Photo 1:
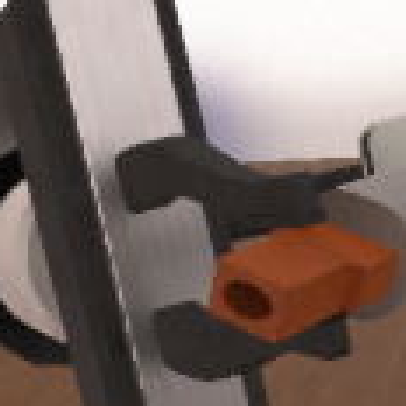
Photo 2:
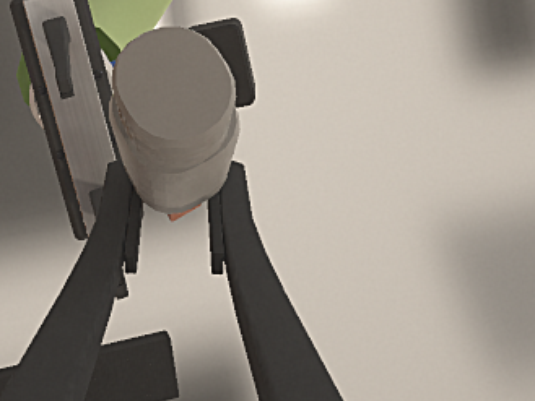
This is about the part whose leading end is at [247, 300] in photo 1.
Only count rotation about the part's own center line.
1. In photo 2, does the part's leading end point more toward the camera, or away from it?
away

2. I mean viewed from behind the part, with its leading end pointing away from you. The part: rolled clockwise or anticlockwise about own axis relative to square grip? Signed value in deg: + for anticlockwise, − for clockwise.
30
